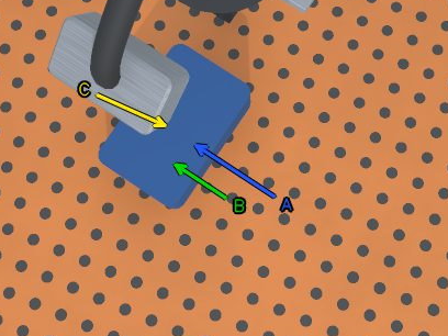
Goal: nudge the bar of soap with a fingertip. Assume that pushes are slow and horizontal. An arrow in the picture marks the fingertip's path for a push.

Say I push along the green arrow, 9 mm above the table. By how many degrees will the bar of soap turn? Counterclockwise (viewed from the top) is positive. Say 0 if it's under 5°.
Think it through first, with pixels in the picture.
The push goes from [225, 197] to [176, 165].
In the picture, it goes mostly left.
The center of mass is at [177, 127].
The push's line passes below the center of mass.
Pushing left, below the center of mass, turns it clockwise.
Answer: -17
